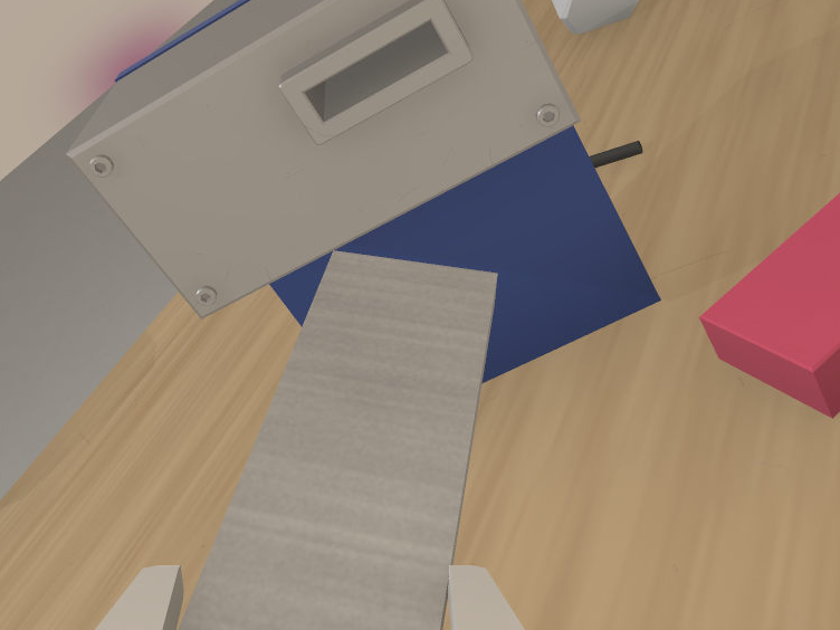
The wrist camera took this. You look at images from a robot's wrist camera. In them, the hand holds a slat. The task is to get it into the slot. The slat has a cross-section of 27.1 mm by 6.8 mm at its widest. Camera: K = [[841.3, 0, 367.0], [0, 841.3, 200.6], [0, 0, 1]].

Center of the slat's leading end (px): (413, 276)
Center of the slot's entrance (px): (375, 73)
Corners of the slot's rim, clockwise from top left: (304, 93), (430, 20), (448, 53), (323, 123)
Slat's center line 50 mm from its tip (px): (336, 551)
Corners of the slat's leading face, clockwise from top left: (333, 249), (497, 272), (494, 303), (335, 280)
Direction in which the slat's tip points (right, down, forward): [0.23, -0.58, 0.78]
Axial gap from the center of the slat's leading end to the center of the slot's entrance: 35 mm
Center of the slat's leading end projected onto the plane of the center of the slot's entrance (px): (400, 183)

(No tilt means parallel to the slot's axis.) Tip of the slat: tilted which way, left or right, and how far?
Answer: 16.0° to the right

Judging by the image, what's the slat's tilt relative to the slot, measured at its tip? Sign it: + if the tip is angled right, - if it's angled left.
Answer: 16.0°

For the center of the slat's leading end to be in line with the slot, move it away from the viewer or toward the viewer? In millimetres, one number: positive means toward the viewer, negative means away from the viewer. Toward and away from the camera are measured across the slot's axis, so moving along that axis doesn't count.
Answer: +24

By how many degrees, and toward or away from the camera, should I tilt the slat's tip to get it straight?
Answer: 7.7 degrees, away from the camera.

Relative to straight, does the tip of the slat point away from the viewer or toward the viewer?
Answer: toward

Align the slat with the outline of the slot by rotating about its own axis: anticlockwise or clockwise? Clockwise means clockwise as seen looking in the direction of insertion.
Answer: Anticlockwise

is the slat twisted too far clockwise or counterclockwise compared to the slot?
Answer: clockwise
